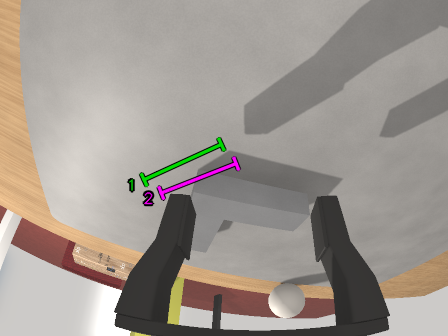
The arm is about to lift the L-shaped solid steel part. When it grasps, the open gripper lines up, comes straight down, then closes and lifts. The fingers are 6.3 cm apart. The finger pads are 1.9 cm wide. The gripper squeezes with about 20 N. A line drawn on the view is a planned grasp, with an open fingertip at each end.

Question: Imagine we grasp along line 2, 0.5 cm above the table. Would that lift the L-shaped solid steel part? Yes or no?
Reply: No
